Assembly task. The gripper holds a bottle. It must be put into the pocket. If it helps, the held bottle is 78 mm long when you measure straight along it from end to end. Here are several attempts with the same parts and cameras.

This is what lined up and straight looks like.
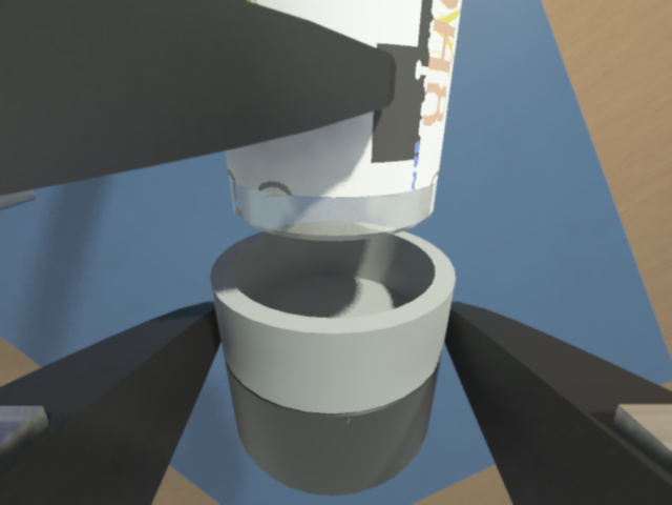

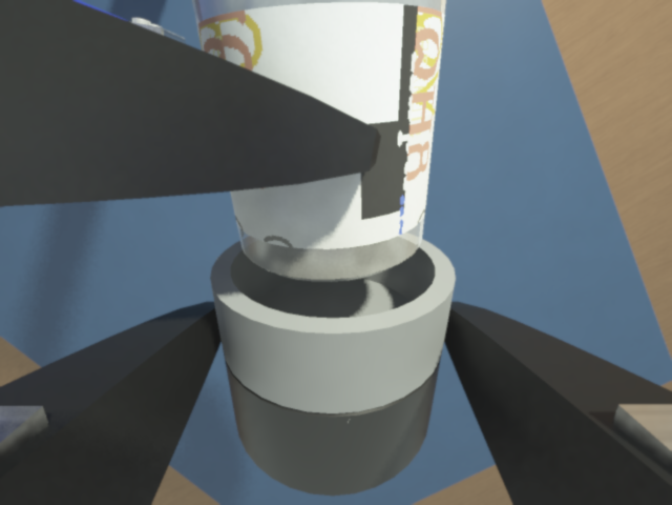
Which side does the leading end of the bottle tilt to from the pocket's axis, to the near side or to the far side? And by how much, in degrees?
Far side, 4 deg
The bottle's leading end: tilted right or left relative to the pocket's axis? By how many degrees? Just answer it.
Right, 3 deg
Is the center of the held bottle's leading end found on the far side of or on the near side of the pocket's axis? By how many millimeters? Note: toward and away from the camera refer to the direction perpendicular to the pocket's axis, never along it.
Far side, 4.6 mm

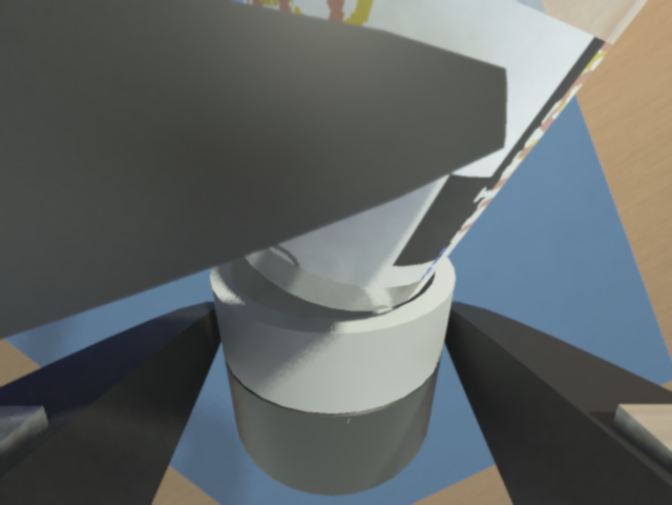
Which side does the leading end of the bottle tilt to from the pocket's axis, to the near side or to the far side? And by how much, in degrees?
Far side, 21 deg
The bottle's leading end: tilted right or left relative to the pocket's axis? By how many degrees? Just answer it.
Left, 17 deg
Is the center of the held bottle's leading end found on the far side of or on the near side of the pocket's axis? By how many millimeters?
Near side, 8.2 mm

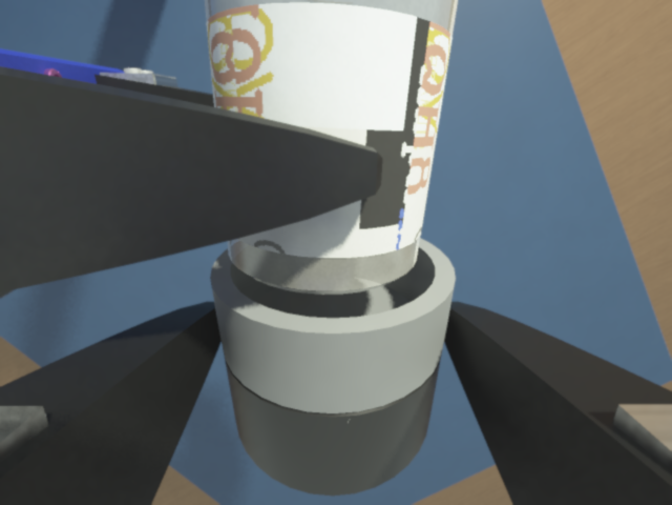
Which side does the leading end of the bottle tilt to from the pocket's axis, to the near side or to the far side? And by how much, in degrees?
Near side, 1 deg
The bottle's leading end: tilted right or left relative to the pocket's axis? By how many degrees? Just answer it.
Left, 2 deg
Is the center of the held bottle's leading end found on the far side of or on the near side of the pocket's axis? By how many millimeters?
Near side, 0.3 mm

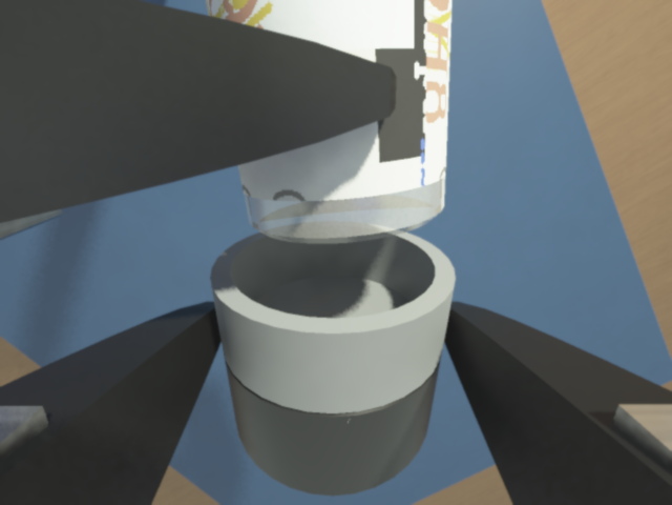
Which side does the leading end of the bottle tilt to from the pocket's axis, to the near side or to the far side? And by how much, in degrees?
Near side, 3 deg
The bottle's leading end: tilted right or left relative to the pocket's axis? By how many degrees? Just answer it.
Right, 5 deg
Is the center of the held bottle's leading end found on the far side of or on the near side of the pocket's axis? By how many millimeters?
Far side, 1.2 mm

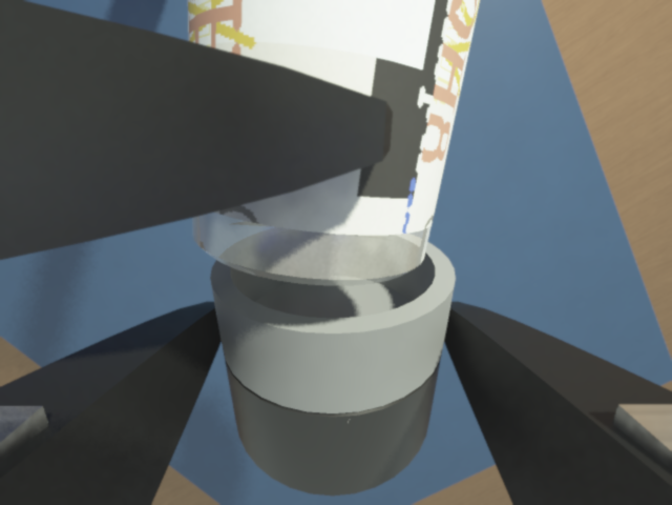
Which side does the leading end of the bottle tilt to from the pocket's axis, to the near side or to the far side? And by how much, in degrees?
Near side, 6 deg
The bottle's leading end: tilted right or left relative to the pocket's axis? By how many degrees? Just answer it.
Left, 7 deg
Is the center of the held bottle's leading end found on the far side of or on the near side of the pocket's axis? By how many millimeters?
Near side, 14.2 mm

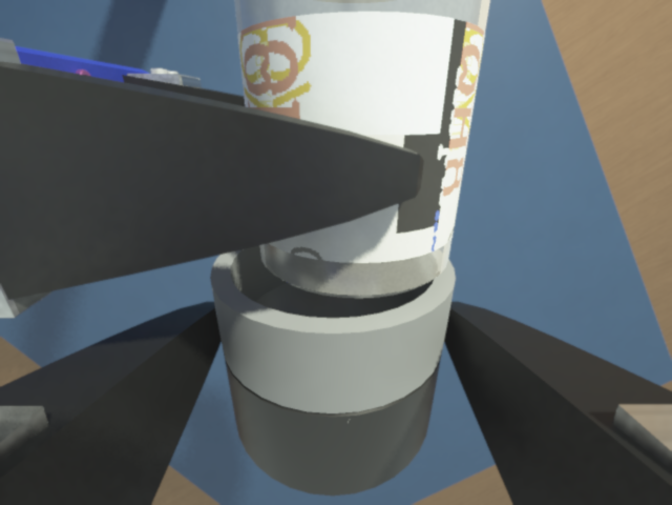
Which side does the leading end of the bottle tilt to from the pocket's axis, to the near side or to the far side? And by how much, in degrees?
0 deg
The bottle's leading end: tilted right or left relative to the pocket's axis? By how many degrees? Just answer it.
0 deg

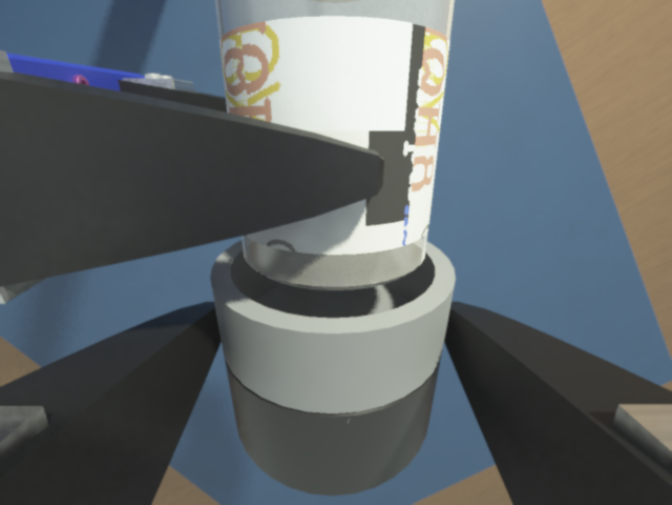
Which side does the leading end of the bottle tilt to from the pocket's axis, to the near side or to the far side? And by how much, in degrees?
Near side, 3 deg
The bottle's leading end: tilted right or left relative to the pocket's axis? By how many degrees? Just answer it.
0 deg
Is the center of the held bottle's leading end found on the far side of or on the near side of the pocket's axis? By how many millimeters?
Far side, 2.5 mm
